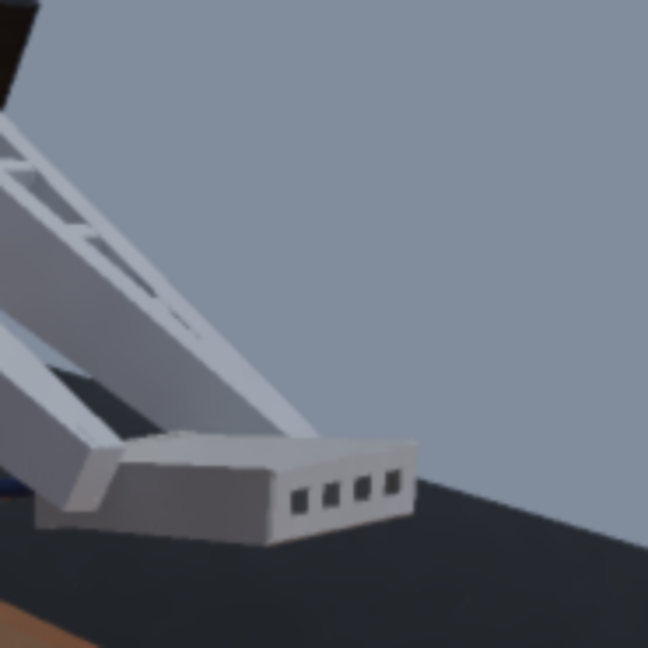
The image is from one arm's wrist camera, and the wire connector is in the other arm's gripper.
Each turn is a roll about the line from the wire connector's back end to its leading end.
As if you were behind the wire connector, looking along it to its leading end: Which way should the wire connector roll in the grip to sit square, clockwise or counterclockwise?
Counterclockwise

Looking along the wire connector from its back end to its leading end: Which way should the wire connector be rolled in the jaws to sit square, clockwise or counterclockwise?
Counterclockwise

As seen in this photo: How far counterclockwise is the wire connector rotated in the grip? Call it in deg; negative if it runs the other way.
6

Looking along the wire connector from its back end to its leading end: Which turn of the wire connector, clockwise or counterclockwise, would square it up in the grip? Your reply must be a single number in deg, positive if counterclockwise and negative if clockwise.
6
